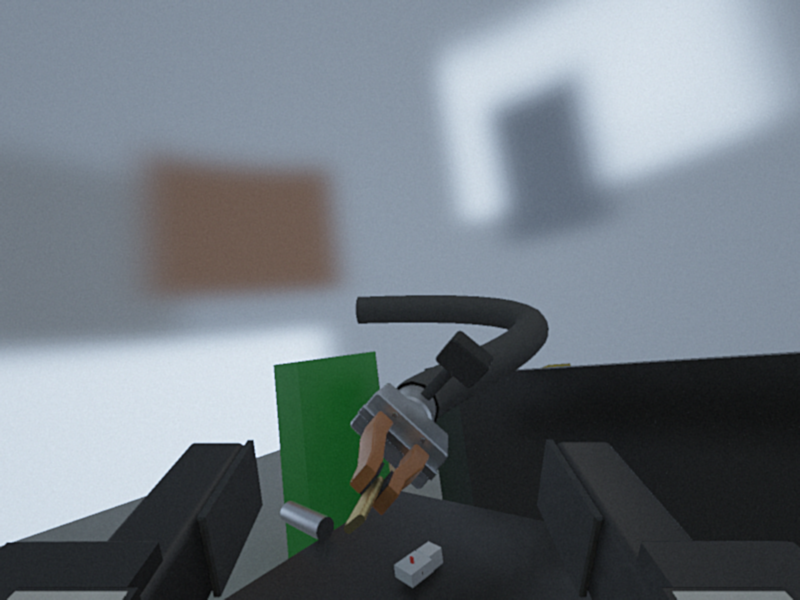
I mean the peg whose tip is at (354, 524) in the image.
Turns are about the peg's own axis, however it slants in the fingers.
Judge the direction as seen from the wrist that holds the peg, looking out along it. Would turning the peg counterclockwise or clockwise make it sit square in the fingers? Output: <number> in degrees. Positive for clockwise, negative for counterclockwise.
+10
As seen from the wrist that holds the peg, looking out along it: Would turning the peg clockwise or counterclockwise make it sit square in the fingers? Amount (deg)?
10° clockwise
